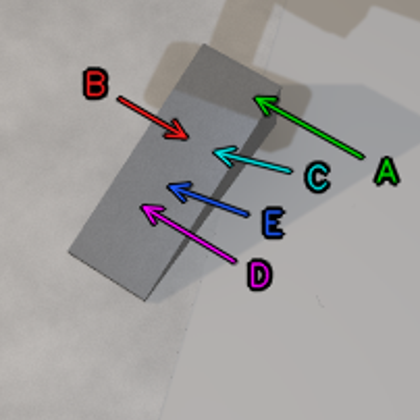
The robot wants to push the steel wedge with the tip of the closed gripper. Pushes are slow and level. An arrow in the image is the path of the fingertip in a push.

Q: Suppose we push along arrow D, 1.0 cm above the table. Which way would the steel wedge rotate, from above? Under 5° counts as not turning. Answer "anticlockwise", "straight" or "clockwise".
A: clockwise
